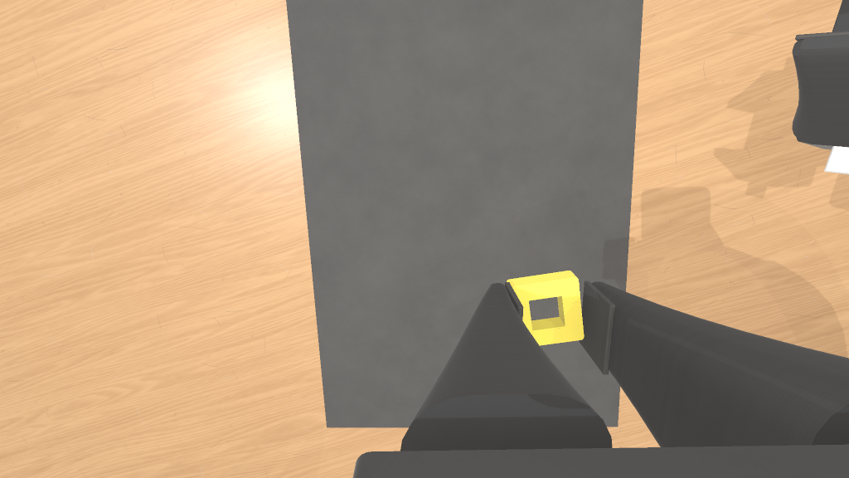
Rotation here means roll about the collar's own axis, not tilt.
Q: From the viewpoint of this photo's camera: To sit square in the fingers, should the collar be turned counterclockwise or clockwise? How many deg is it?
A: clockwise, 9 degrees

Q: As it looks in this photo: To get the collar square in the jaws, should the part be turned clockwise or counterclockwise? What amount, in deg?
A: clockwise, 9 degrees

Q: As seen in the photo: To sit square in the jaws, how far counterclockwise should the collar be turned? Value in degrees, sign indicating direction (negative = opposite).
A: -9
